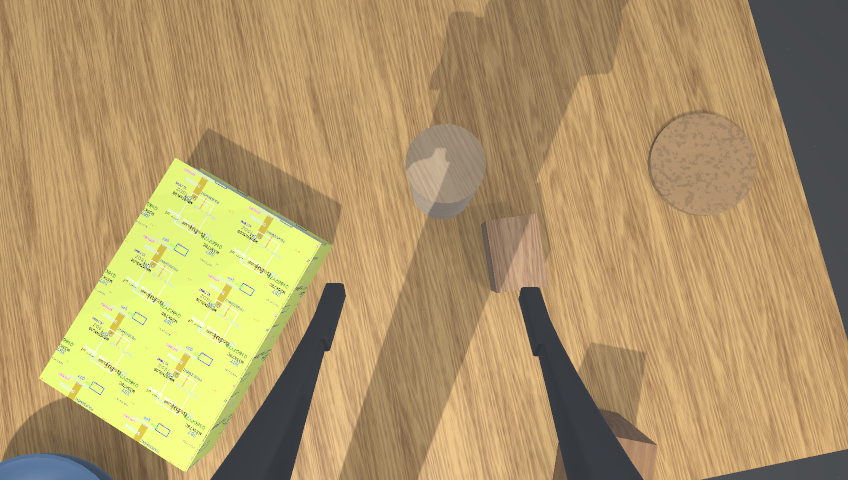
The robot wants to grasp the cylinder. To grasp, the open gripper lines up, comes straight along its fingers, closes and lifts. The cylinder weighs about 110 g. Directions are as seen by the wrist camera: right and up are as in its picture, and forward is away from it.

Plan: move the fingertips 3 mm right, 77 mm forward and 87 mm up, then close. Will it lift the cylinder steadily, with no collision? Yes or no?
Yes

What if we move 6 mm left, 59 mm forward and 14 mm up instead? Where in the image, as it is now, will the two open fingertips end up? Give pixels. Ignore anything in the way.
(356, 253) and (482, 255)

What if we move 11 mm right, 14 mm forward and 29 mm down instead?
(373, 344) and (533, 348)
